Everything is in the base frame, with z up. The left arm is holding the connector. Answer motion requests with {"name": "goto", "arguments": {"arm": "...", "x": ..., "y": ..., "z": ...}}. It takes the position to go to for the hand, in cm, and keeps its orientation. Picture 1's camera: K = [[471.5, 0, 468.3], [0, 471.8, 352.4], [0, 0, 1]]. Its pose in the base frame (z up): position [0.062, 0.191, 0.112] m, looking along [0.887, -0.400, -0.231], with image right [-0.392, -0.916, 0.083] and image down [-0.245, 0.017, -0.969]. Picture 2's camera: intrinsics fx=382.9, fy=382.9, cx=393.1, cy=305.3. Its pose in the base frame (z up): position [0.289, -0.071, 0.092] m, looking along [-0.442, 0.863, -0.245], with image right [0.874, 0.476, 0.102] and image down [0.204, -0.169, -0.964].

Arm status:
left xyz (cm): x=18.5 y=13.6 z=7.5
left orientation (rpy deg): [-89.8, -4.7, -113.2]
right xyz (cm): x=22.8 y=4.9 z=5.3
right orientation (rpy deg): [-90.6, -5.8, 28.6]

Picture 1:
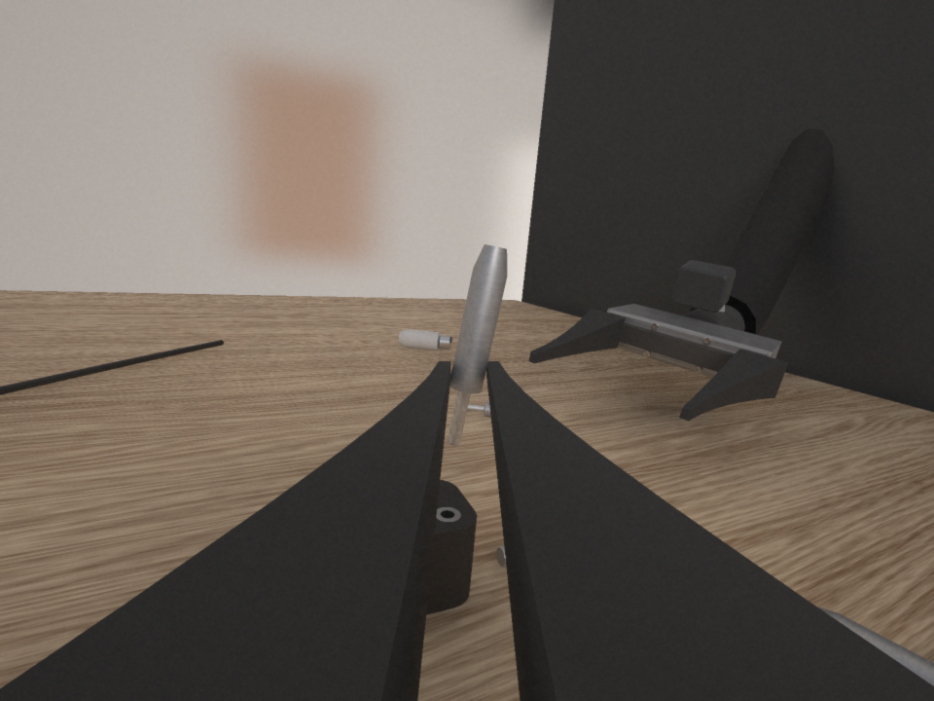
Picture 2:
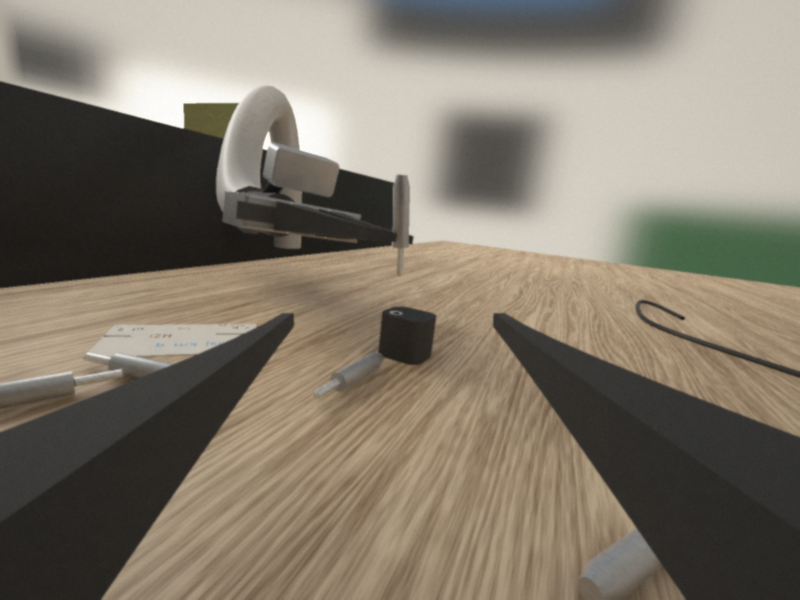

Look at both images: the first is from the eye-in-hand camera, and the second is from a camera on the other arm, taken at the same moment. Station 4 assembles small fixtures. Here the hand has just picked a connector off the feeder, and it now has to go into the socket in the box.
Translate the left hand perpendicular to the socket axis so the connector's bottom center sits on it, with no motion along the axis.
{"name": "goto", "arguments": {"arm": "left", "x": 18.5, "y": 13.6, "z": 7.5}}
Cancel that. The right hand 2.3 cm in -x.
{"name": "goto", "arguments": {"arm": "right", "x": 20.5, "y": 4.9, "z": 5.3}}
